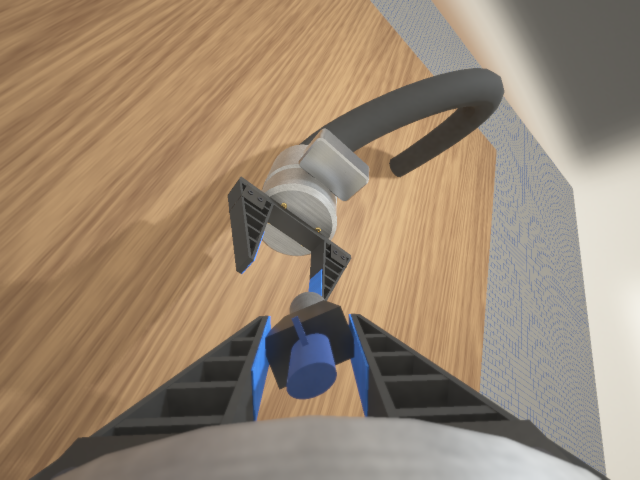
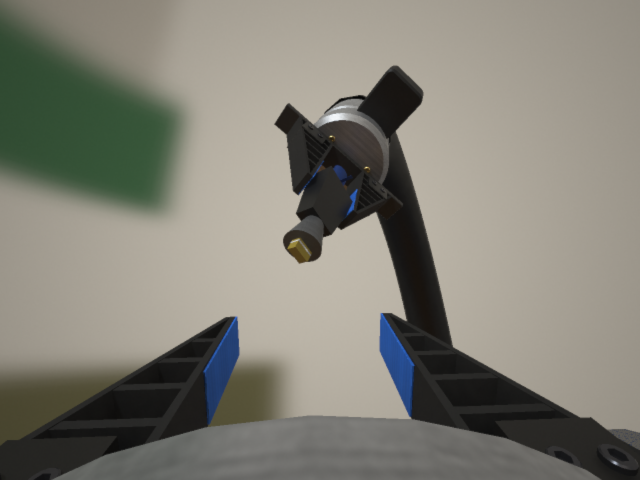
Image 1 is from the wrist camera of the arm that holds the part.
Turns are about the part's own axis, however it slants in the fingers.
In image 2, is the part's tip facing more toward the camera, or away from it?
toward

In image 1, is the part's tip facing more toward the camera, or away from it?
away

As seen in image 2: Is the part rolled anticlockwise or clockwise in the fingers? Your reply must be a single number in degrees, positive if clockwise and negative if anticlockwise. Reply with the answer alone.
21
